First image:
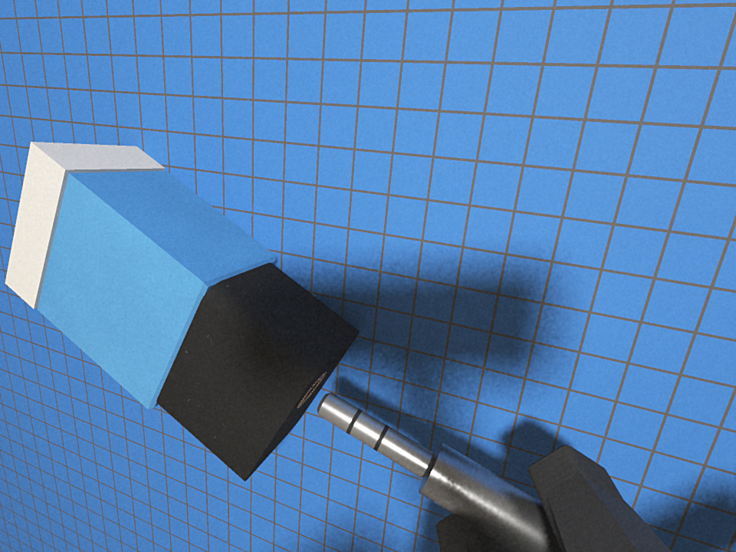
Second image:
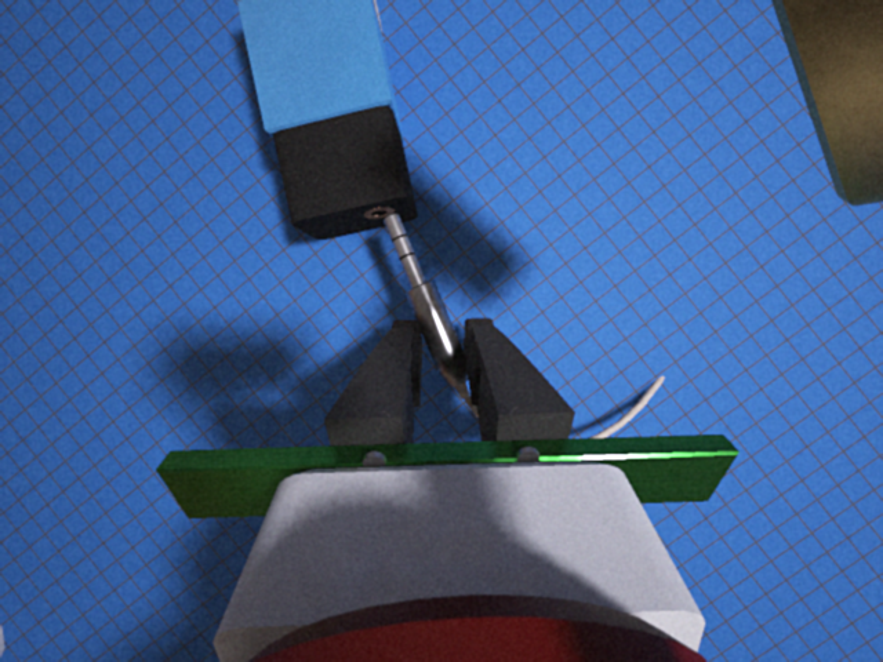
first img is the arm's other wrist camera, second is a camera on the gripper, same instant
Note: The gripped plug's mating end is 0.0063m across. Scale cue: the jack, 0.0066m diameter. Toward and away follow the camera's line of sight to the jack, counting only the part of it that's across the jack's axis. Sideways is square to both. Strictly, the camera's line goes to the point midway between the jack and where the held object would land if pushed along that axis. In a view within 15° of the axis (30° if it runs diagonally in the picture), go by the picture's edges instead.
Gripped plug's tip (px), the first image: [321, 401]
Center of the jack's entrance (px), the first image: [312, 389]
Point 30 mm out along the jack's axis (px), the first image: [400, 462]
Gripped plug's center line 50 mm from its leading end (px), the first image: [511, 516]
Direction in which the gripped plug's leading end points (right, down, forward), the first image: [-0.87, -0.44, 0.23]
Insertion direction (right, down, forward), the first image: [-0.79, -0.59, 0.15]
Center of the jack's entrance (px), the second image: [379, 213]
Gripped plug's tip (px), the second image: [390, 216]
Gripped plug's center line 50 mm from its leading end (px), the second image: [440, 336]
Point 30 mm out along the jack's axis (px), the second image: [394, 285]
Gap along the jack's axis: 4.6 mm
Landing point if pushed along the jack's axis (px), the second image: [387, 204]
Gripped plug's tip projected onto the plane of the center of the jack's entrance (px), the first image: [307, 390]
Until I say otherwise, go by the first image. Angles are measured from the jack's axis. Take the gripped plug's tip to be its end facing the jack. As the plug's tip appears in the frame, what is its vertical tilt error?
Tip tilted down
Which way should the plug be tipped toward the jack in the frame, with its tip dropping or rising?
rising
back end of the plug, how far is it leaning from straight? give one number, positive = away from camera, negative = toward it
-7°
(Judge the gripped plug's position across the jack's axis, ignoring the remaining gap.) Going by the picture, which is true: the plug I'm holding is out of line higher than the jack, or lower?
lower
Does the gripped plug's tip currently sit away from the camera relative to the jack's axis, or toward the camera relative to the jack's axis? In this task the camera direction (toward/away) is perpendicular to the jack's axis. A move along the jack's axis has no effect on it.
Toward
